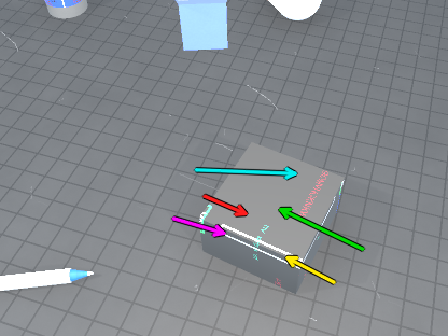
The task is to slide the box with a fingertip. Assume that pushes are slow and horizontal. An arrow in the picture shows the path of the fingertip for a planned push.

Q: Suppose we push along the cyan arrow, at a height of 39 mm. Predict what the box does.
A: It slides, and turns clockwise by about 45° (seen from above).
